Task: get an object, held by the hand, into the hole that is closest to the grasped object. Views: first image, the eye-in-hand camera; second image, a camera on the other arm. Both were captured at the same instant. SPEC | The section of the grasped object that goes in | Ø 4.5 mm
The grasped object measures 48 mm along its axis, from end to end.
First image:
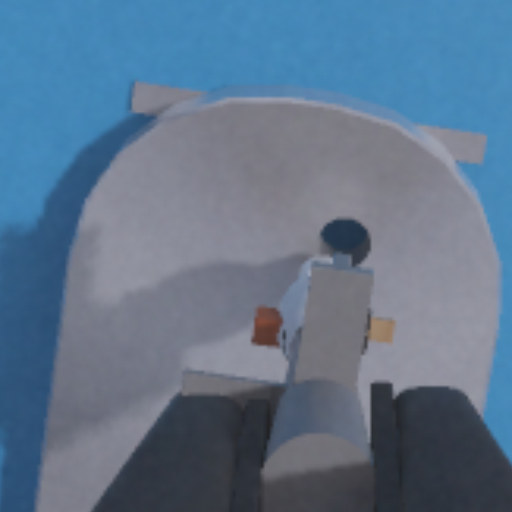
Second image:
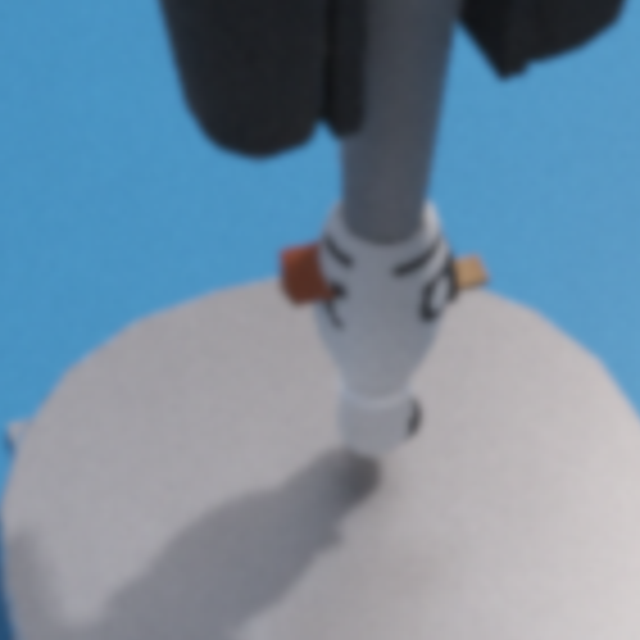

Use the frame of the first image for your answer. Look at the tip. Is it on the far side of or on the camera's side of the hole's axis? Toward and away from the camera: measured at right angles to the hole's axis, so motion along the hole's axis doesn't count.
Far side
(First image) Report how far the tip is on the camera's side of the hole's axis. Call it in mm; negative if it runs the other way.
-2.5
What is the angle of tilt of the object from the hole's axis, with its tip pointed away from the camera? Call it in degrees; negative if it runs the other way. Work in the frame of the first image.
0
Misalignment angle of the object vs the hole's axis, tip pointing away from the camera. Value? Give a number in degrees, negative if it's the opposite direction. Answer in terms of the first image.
0
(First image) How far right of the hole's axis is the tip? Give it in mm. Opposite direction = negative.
-2.1
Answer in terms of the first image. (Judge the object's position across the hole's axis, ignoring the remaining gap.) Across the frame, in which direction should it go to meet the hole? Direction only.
right
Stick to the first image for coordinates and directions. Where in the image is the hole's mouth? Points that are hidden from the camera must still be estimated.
(344, 243)
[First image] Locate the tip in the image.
(322, 277)
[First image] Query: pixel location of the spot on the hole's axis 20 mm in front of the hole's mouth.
(345, 309)
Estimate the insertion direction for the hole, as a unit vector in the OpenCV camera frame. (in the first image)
[0.00, -0.16, 0.99]
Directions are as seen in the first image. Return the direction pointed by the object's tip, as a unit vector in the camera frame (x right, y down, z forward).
[0.00, -0.16, 0.99]
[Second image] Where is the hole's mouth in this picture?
(382, 414)
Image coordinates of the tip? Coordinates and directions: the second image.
(372, 427)
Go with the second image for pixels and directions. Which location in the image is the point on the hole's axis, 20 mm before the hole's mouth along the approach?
(393, 200)
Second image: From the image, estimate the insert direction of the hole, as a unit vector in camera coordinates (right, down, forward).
[-0.04, 0.53, 0.85]
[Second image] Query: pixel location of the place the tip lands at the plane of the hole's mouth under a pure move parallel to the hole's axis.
(371, 454)
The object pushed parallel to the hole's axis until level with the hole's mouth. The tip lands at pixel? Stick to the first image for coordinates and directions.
(322, 268)
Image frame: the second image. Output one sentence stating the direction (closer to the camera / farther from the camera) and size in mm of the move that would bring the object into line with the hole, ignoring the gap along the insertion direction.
Move it 3.2 mm farther from the camera.
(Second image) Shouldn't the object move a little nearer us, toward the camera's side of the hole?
No
